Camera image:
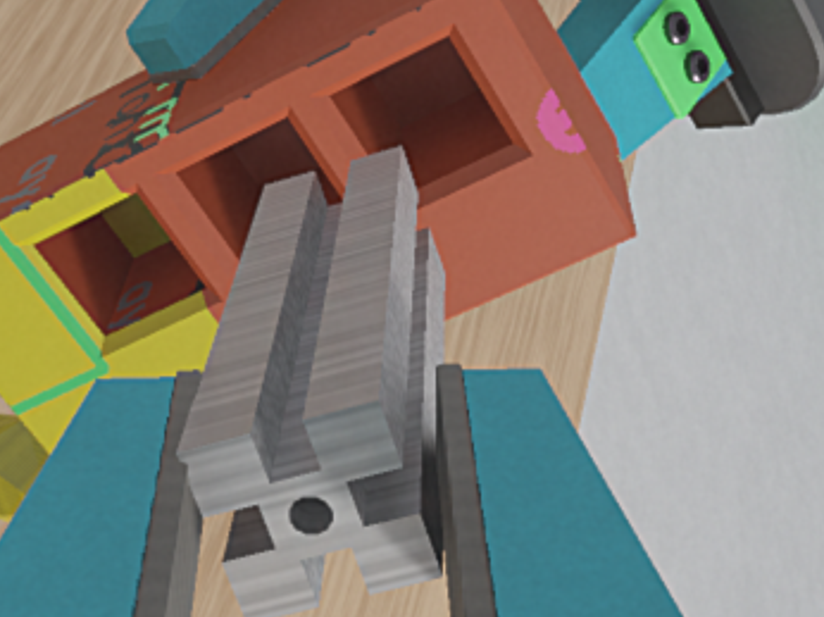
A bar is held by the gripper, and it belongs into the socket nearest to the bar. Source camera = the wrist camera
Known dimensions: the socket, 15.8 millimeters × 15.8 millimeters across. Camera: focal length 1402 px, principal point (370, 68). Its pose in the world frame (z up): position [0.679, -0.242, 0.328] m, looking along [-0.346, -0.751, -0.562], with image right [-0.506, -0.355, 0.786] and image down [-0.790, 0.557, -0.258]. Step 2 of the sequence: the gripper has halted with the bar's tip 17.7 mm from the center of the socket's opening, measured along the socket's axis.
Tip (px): (355, 229)
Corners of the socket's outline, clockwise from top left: (327, 102), (448, 41), (514, 150), (395, 206)
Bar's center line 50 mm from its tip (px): (310, 515)
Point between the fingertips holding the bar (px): (320, 418)
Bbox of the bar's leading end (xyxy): [264, 146, 444, 309]
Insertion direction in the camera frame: [0.06, -0.43, 0.90]
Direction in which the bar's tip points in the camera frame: [0.05, -0.30, 0.95]
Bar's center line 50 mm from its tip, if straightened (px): (310, 595)
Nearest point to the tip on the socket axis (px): (417, 205)
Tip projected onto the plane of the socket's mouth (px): (365, 148)
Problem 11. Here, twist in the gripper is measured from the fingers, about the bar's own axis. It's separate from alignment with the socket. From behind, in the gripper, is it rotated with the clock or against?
against
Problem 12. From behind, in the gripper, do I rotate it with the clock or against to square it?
with
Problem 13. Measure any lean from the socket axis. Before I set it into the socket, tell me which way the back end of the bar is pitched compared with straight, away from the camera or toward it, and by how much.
Toward the camera by 8°
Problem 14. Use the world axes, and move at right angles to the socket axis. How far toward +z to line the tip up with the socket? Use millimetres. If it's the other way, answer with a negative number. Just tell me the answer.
7
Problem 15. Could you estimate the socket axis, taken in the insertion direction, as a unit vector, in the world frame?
[0.00, -0.94, -0.35]
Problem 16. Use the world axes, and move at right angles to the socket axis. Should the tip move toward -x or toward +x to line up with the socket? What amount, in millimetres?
-x, 1 mm
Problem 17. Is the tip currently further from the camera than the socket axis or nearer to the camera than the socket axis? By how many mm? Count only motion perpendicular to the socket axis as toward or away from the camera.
Further, 4 mm
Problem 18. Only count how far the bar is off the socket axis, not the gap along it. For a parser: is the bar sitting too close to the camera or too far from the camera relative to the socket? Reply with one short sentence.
It is too far from the camera.
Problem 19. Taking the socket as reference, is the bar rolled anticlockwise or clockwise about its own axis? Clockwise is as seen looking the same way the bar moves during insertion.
Clockwise
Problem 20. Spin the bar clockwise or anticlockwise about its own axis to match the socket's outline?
Anticlockwise
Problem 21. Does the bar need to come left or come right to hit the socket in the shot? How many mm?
Right, 6 mm
